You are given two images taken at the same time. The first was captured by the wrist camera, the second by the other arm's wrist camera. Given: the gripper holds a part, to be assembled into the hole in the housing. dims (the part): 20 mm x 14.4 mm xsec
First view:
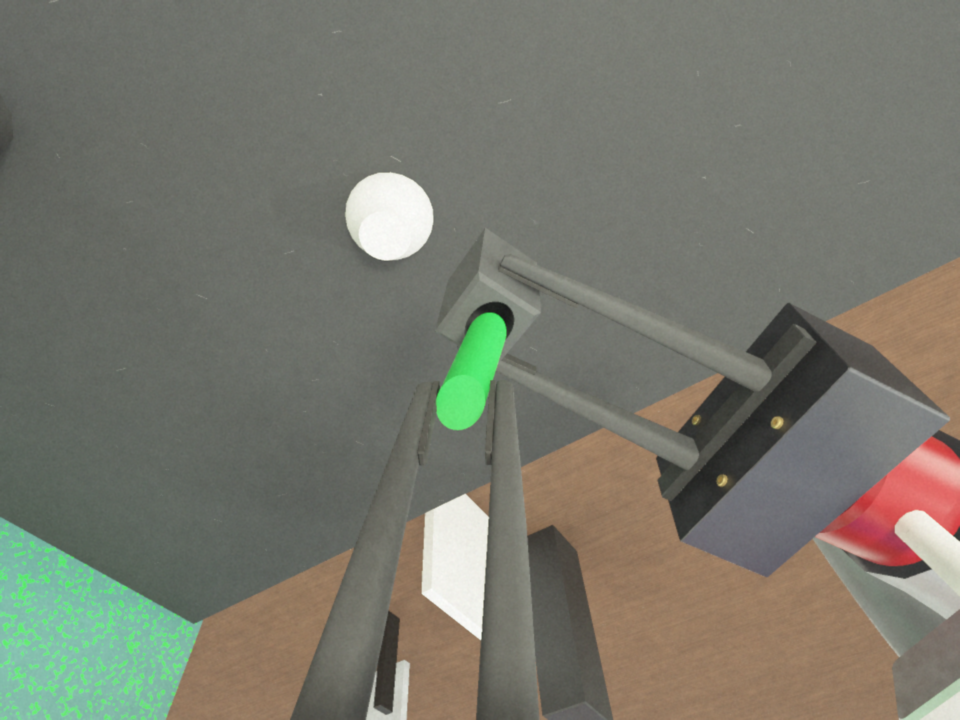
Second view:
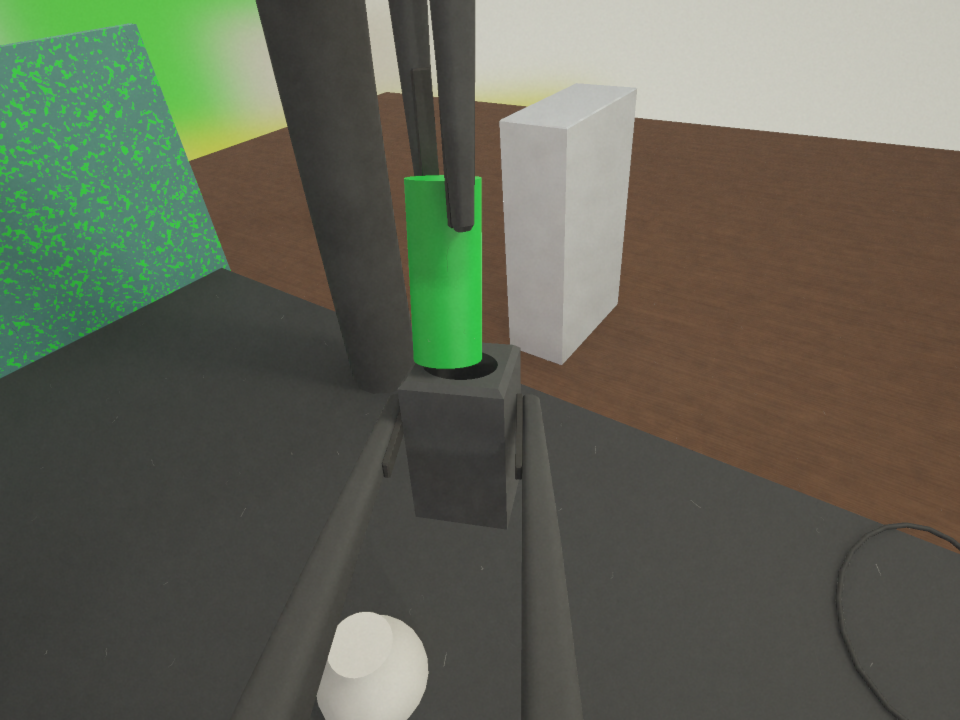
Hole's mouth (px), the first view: [489, 326]
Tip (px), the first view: [486, 336]
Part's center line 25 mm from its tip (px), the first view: [474, 365]
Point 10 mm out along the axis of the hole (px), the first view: [488, 339]
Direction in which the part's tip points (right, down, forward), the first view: [0.16, -0.43, 0.89]
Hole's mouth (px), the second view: [459, 364]
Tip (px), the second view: [447, 358]
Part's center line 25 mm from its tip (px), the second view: [445, 275]
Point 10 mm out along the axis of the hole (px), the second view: [457, 334]
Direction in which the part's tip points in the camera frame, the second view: [0.00, 0.92, 0.40]
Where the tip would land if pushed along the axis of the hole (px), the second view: [448, 364]
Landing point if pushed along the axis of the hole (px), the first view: [486, 333]

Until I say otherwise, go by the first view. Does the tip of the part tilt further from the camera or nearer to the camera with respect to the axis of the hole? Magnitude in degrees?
4° further

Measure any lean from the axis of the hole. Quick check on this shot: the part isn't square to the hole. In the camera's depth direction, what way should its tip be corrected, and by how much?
Toward the camera, 4°

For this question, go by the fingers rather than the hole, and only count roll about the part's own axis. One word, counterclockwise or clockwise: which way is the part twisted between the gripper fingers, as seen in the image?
clockwise

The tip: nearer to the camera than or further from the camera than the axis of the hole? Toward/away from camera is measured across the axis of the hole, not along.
Further

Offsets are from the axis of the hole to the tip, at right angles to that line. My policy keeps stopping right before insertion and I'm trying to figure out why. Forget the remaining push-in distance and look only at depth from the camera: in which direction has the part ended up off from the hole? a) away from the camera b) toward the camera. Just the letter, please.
a

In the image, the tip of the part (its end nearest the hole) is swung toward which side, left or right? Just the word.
right

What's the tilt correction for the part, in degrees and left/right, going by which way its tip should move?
7° left

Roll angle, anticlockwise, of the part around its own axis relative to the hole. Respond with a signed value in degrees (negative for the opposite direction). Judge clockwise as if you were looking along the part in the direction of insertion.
14

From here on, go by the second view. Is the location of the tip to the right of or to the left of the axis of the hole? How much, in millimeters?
3.4 mm left
